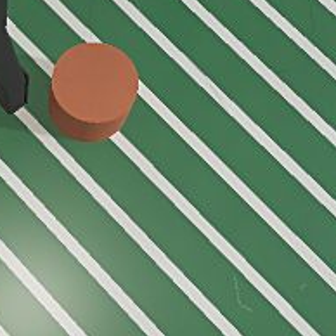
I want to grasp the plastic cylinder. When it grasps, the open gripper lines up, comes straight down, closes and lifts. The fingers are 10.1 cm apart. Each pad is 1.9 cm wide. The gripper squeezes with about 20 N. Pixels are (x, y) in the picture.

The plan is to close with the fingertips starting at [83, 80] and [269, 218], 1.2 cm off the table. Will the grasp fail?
Yes
